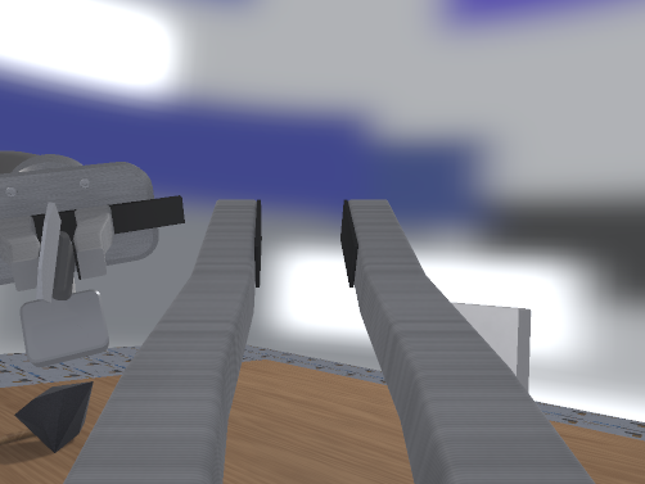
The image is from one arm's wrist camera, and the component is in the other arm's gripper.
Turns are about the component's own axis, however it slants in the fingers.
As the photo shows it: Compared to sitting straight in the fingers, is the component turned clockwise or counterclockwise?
Clockwise
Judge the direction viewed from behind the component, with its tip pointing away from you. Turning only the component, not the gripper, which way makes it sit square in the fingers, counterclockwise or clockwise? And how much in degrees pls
Clockwise, 16°
